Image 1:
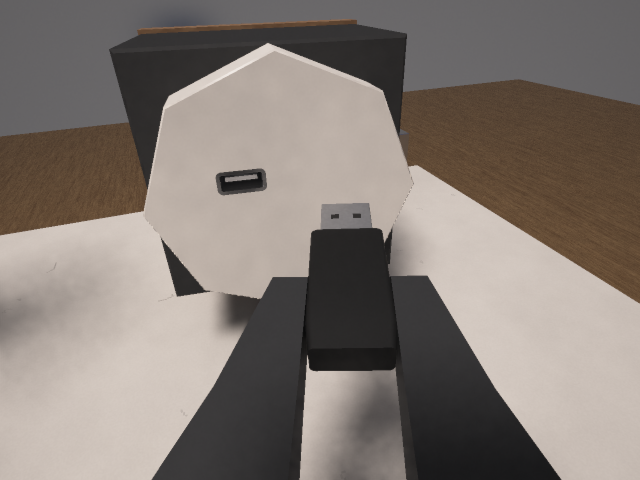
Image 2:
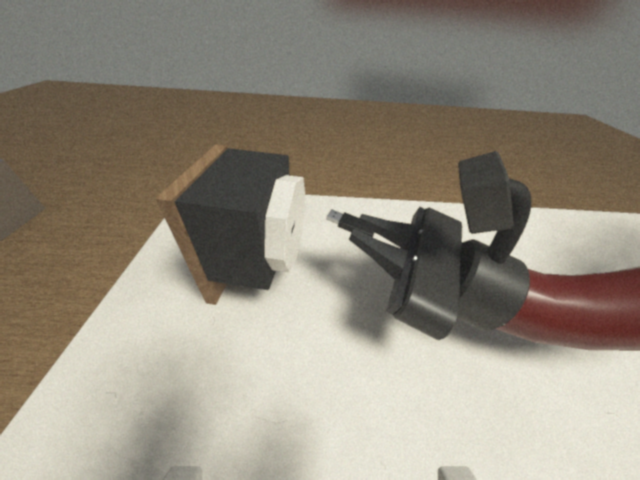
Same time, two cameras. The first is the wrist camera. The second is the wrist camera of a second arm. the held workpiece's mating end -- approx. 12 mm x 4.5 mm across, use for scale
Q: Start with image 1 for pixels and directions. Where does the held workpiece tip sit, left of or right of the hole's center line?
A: right

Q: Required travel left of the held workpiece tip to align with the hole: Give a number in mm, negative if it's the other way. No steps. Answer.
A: +24

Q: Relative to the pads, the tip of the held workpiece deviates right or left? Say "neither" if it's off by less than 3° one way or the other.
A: neither

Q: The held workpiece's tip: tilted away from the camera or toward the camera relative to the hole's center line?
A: toward
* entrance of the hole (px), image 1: [241, 181]
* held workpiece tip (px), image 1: [345, 210]
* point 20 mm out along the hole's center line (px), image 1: [245, 211]
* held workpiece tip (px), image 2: [328, 214]
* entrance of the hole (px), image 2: [293, 227]
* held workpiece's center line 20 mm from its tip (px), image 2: [348, 222]
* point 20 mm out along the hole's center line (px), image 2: [316, 231]
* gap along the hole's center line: 27 mm
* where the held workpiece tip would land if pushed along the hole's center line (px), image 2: [299, 210]
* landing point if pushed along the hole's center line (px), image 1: [322, 172]

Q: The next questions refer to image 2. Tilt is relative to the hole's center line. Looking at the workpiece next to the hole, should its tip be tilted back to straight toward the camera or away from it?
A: Its tip should be tilted back toward the camera.
